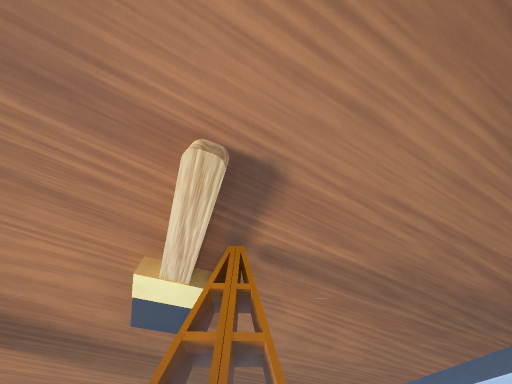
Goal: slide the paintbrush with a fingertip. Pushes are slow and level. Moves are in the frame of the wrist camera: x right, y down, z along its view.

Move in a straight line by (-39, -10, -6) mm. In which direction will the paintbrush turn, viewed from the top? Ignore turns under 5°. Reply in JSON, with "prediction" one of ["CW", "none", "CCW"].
{"prediction": "CCW"}

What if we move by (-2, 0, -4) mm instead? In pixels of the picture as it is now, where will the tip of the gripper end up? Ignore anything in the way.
(232, 257)
